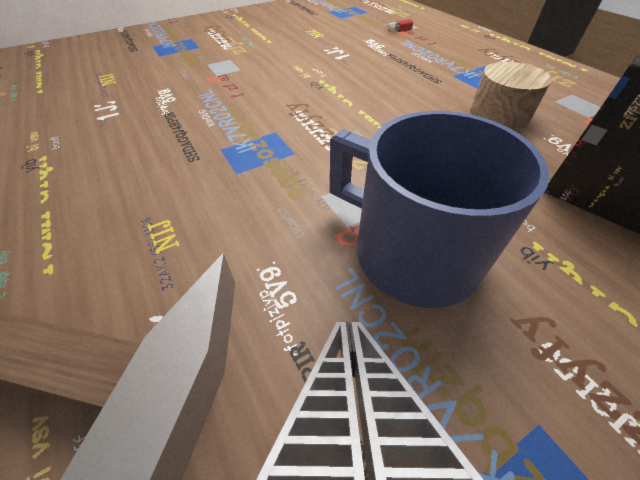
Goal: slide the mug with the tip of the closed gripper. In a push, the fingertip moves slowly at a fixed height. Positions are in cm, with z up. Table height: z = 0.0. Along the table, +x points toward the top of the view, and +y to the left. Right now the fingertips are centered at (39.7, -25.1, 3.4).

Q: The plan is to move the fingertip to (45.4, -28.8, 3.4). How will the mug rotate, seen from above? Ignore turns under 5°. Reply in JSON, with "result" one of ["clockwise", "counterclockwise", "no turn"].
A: {"result": "no turn"}

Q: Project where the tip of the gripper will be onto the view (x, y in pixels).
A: (410, 234)

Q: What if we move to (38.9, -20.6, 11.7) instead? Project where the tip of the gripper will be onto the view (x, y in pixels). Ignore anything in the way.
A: (165, 211)

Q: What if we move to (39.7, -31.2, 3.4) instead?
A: (489, 333)

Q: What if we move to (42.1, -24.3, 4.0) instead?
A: (328, 281)

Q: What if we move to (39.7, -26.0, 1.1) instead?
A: (362, 353)

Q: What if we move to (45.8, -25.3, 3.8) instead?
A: (345, 224)

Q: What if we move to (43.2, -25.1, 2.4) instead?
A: (343, 279)
